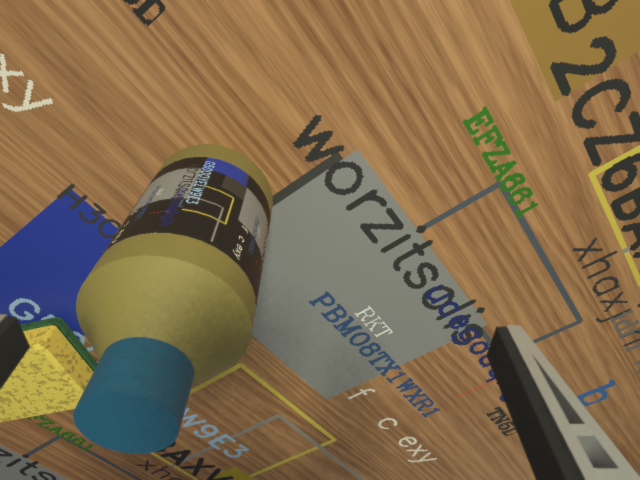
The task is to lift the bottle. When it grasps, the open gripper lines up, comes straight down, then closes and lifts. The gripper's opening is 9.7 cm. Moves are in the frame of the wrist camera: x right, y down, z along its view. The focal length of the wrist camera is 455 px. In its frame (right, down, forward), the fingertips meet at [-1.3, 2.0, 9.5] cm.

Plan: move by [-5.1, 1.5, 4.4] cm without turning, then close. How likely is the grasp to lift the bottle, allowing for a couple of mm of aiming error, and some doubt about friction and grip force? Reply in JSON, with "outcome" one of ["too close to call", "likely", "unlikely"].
{"outcome": "likely"}

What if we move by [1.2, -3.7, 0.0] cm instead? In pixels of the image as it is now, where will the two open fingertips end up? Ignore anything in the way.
[83, 150] and [548, 164]
